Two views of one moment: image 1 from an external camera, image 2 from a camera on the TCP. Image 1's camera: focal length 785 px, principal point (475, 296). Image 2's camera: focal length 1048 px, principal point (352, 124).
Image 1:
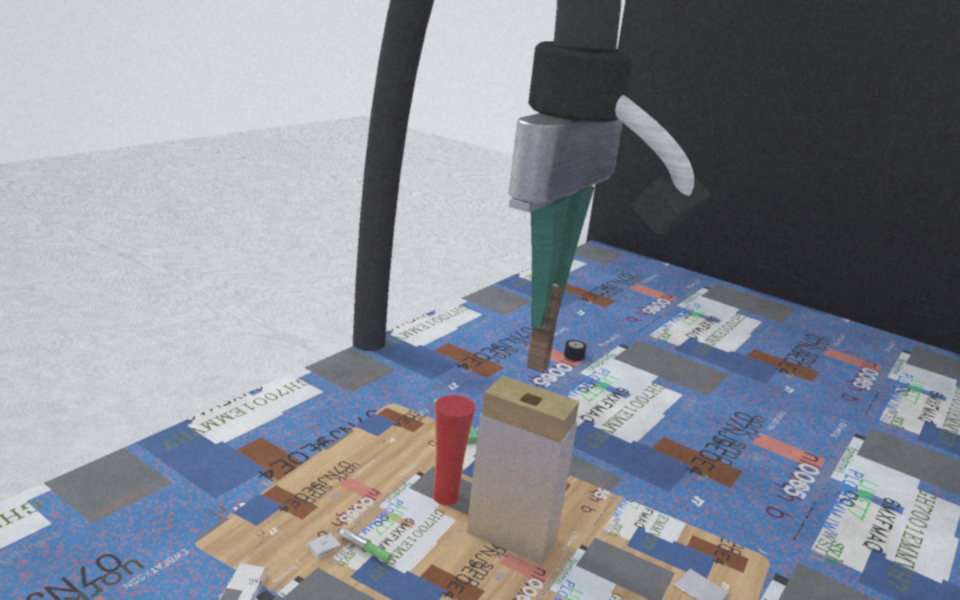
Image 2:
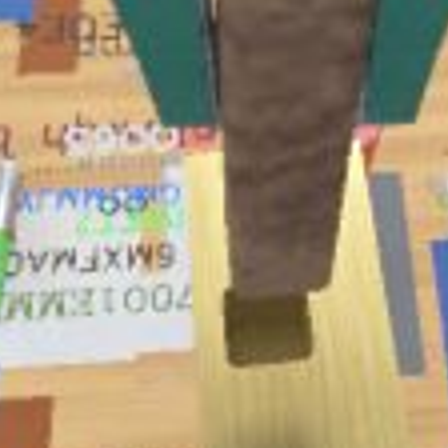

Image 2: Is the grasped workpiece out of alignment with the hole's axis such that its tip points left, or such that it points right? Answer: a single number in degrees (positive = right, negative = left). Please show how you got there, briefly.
Tip at (277, 250)
50 mm back along its center line: (287, 50)
If it were straight, that would be at (271, 51)
The difference has a component of 16.8 px right
At about 8.99 px/mm, that's 16.8 / 8.99 = 1.9 mm
Its top leans asin(1.9 / 50) = 2° that way, so its tip points left
=> -2
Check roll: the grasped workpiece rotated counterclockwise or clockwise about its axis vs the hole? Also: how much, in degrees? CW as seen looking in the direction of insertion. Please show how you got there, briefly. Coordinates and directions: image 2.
Across its tip, its midline runs from (230, 255) to (323, 246)
Matched to the hole, that would run from (230, 254) to (323, 246)
So it's rolled about 1° counterclockwise
=> 1° counterclockwise
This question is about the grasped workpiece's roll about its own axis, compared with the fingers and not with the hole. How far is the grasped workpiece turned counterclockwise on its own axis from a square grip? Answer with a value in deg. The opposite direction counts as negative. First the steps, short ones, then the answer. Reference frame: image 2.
Across its tip, its midline runs from (230, 255) to (323, 246)
Square in the fingers, that would run from (230, 250) to (324, 250)
So it's rolled about 6° counterclockwise
=> 6
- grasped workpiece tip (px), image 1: (537, 366)
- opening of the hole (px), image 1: (531, 399)
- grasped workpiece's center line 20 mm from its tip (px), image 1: (541, 344)
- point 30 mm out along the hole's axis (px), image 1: (536, 366)
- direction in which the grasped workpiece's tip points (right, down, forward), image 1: [-0.11, 0.92, 0.37]
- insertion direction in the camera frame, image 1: [-0.10, 0.91, 0.40]
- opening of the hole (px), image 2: (267, 322)
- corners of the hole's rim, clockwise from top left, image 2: (220, 287), (306, 278), (316, 359), (227, 369)
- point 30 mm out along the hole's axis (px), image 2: (263, 245)
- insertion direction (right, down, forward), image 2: [-0.04, 0.55, 0.84]
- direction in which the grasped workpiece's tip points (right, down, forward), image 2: [-0.08, 0.55, 0.83]
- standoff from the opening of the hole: 29.0 mm
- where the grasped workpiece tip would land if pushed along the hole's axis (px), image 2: (280, 324)
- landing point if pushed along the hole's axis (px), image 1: (532, 398)
